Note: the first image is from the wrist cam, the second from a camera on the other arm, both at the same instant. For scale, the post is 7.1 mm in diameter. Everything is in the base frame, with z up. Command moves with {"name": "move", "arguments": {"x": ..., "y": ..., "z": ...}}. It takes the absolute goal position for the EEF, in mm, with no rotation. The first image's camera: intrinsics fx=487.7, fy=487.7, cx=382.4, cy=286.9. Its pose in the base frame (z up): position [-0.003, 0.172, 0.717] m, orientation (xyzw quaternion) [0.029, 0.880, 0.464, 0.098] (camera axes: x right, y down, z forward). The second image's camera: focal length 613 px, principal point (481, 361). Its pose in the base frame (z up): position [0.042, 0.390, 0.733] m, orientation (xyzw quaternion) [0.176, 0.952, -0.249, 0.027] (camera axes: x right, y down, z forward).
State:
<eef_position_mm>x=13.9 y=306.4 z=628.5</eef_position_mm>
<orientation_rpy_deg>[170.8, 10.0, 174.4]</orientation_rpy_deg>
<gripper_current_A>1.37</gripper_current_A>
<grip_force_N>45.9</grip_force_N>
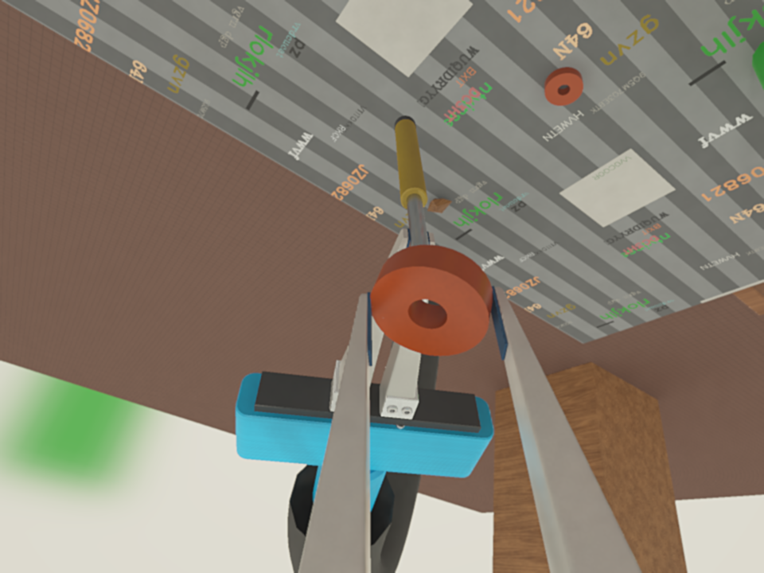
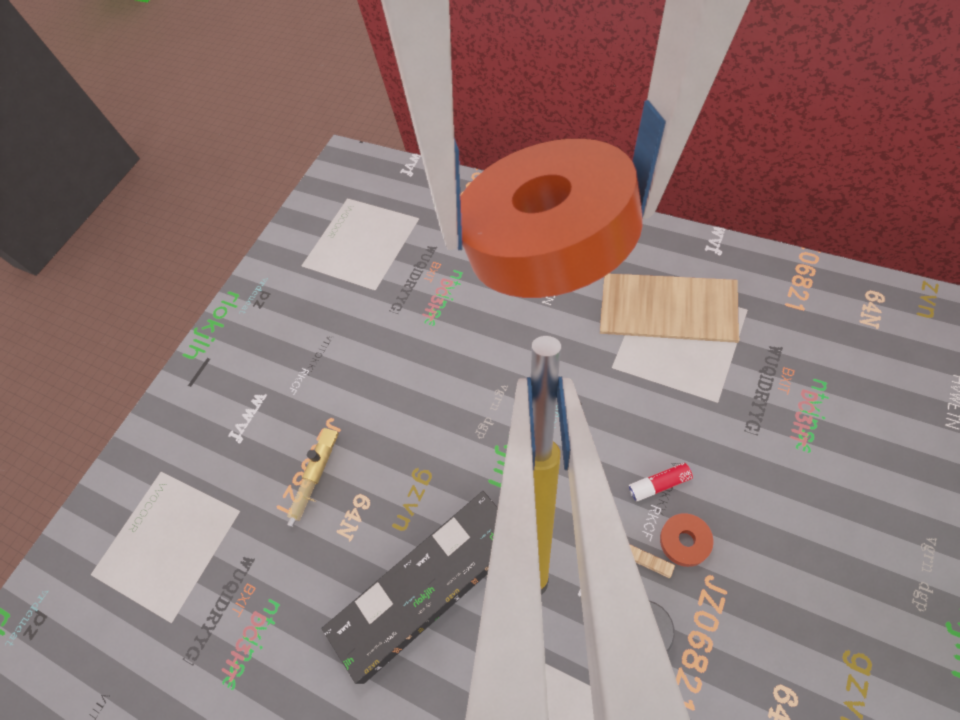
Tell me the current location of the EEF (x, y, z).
x=13.9 y=306.4 z=628.5
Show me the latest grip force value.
45.9 N
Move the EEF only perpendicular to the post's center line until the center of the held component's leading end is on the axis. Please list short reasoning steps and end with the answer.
Now at x=13.9 y=306.4 z=628.5
Move by x=2.6 y=5.8 z=2.0
x: 13.9 + 2.6 = 16.5
y: 306.4 + 5.8 = 312.2
z: 628.5 + 2.0 = 630.5
Answer: {"name": "move", "arguments": {"x": 16.5, "y": 312.2, "z": 630.5}}
